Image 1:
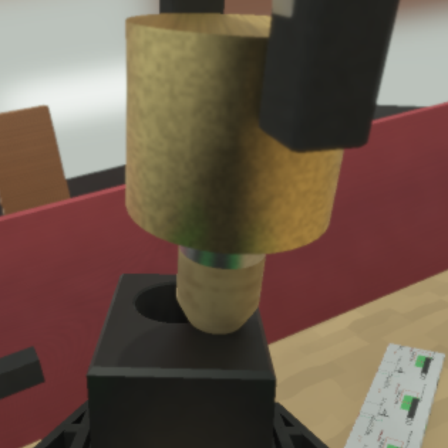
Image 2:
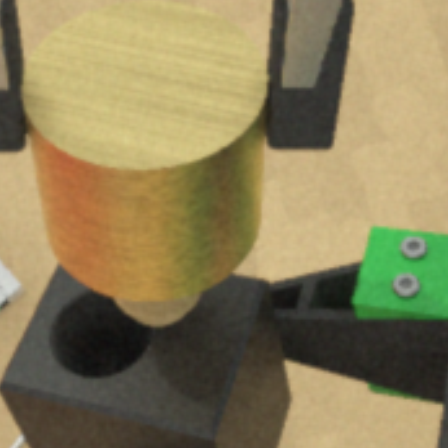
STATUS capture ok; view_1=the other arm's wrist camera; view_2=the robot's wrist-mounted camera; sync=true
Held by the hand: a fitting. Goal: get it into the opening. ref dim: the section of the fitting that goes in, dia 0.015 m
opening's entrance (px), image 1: (177, 300)
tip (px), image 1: (215, 315)
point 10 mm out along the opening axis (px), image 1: (177, 254)
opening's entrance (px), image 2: (102, 330)
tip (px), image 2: (158, 298)
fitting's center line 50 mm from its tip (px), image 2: (144, 83)
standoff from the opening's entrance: 0.0009 m
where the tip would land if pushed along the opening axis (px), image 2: (159, 301)
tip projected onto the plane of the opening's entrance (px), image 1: (215, 320)
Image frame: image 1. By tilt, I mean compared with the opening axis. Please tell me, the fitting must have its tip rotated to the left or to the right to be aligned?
To the right.
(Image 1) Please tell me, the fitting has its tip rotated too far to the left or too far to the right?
Too far to the left.
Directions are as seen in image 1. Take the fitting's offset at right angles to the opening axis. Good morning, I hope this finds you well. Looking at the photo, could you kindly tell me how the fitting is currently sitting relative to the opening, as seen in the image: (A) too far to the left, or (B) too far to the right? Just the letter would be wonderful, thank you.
B
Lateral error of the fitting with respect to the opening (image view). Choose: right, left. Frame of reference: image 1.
Right
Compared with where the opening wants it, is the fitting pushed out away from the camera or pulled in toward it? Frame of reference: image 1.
Pulled in
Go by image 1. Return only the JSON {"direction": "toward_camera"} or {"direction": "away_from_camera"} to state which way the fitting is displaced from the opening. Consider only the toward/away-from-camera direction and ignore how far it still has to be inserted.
{"direction": "toward_camera"}
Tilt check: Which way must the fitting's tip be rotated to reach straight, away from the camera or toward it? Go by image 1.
The tip must be rotated 8° toward the camera.
